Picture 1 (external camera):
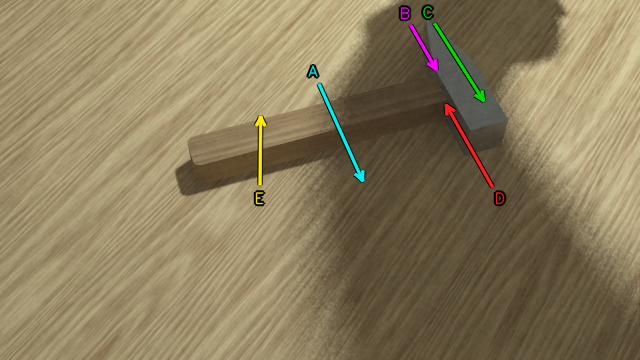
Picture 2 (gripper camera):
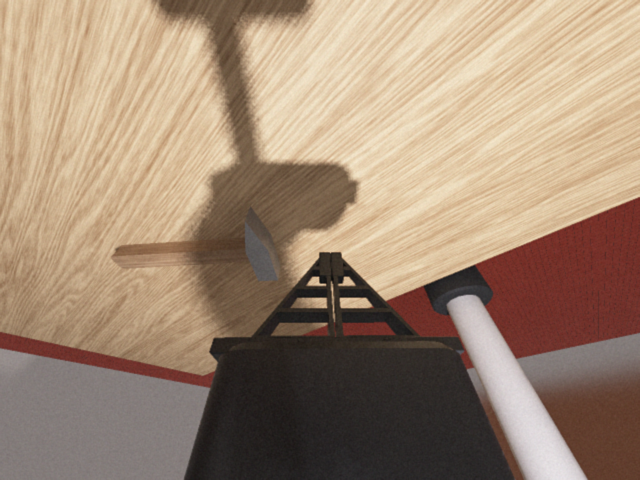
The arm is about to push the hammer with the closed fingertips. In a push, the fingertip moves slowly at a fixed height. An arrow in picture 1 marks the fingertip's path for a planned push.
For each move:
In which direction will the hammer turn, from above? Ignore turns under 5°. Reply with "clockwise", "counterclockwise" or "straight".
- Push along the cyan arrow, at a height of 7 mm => counterclockwise
